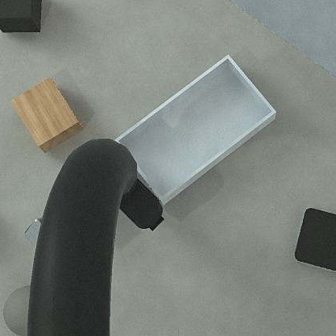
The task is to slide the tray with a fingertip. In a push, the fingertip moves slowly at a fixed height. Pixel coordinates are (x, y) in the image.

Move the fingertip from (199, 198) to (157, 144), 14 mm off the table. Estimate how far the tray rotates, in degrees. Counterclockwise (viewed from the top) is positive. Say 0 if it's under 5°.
-40
